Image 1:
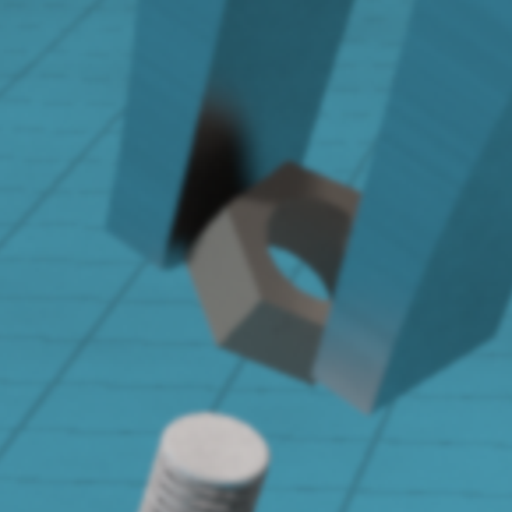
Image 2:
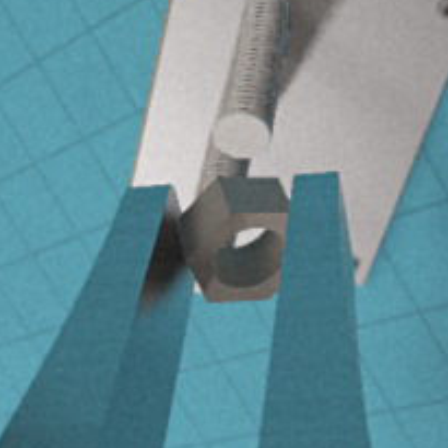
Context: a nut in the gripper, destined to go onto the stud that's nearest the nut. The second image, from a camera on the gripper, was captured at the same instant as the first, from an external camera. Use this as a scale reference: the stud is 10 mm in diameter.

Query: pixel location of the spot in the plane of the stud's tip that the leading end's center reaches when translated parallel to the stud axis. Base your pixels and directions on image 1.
(226, 456)

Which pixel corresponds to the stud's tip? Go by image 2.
(241, 136)

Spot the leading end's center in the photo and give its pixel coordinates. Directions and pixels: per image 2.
(235, 219)

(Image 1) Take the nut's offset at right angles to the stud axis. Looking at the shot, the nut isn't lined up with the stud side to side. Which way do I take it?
Left

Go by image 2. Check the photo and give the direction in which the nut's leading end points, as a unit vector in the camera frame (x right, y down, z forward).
[-0.34, -0.50, 0.80]

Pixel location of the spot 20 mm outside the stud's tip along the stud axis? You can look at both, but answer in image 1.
(270, 279)

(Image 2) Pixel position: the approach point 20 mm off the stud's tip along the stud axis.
(225, 221)

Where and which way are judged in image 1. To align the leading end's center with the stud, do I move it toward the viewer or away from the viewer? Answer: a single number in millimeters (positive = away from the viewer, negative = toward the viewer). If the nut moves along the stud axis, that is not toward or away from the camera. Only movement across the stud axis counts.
1.1

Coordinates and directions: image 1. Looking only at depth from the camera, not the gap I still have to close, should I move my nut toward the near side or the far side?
Toward the far side.

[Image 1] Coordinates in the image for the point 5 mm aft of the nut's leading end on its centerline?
(303, 269)

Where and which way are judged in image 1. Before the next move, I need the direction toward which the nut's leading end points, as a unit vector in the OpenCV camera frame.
[-0.63, 0.51, 0.59]

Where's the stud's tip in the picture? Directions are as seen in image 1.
(217, 446)

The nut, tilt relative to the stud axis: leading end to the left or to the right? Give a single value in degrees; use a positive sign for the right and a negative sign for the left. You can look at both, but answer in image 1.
-16.8

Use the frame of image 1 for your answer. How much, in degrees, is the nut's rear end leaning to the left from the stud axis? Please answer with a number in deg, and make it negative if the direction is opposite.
-16.8

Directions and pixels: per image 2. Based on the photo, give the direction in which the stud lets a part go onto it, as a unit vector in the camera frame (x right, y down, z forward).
[0.02, -0.53, 0.85]

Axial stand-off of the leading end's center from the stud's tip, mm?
19.1 mm

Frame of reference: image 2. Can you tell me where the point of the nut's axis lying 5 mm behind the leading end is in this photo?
(244, 241)

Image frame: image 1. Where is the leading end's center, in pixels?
(276, 297)

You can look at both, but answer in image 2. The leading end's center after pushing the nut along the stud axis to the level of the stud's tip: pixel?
(250, 138)

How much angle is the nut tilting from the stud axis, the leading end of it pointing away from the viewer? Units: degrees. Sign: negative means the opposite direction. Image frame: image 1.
12.7

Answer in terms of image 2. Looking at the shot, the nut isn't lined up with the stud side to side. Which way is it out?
Right
